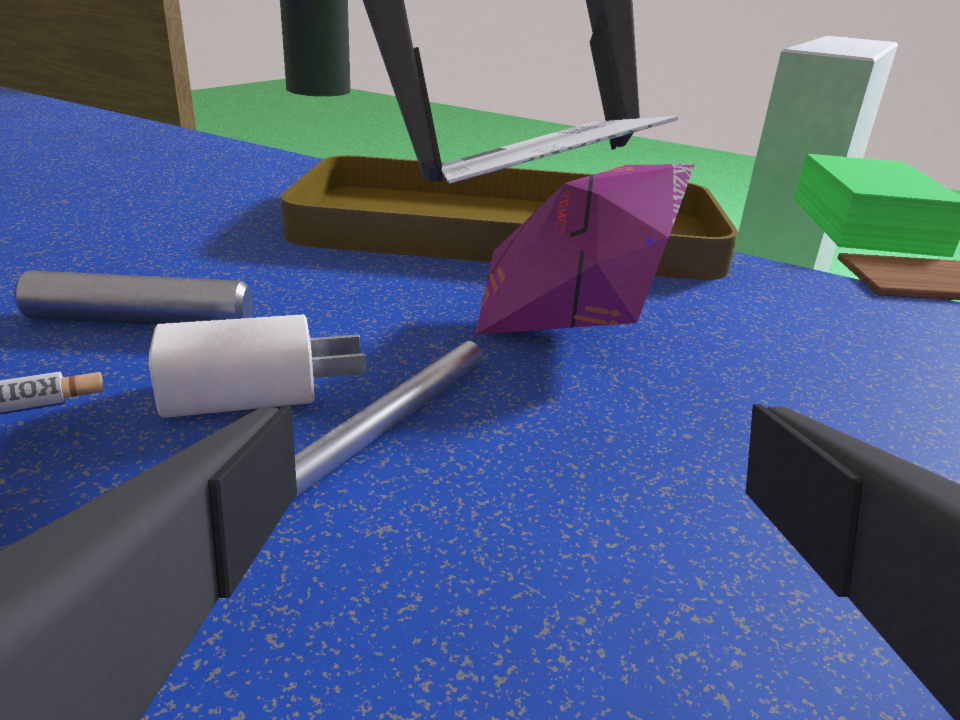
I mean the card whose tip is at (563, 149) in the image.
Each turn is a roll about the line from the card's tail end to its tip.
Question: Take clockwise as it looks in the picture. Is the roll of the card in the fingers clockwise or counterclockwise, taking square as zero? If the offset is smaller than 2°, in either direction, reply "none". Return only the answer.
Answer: Counterclockwise
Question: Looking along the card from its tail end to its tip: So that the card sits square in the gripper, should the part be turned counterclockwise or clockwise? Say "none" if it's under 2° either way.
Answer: Counterclockwise
